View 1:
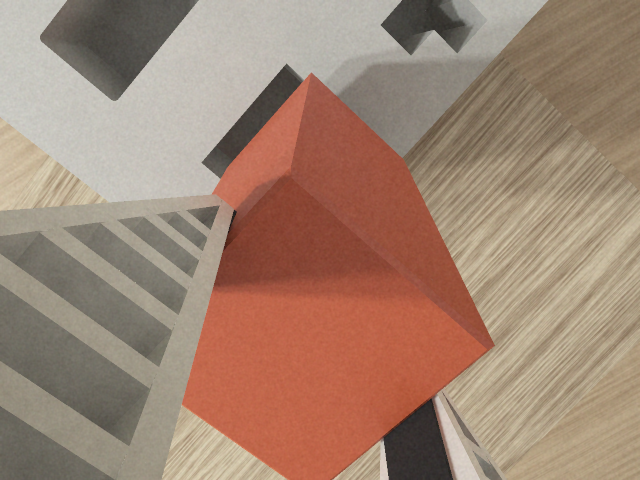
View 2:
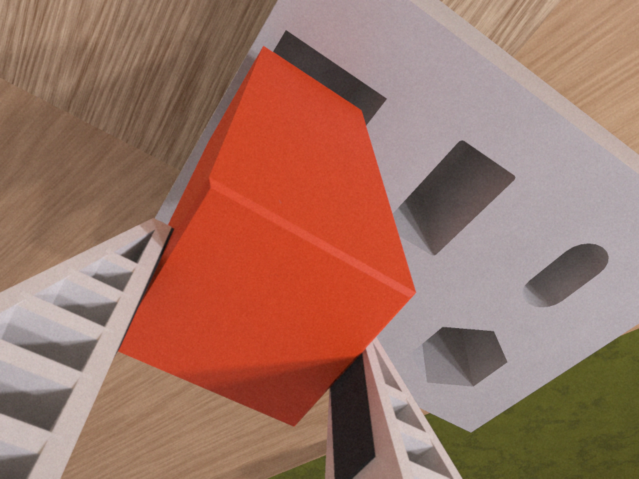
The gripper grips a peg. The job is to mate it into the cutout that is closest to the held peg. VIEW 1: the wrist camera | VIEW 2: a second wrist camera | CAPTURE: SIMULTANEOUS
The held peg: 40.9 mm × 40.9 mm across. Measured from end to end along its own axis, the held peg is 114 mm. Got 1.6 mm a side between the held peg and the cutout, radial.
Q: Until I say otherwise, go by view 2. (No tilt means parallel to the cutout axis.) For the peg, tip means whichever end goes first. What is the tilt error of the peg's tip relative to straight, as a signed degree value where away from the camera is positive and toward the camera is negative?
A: +8°

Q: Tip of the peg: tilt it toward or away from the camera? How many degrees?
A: Toward, 8°

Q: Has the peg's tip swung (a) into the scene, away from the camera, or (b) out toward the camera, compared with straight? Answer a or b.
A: a

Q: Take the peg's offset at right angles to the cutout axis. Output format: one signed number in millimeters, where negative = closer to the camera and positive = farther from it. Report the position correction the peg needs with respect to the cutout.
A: -2.6

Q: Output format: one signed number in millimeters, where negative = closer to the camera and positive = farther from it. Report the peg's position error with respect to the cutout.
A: 2.6

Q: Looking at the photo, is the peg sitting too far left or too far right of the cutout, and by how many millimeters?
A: Too far left, 6.9 mm

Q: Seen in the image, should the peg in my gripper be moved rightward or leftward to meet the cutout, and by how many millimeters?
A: Rightward, 6.9 mm

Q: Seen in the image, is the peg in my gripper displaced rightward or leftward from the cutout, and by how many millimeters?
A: Leftward, 6.9 mm

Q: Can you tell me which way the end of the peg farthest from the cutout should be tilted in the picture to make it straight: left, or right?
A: Left

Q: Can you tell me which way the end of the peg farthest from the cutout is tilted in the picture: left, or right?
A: Right
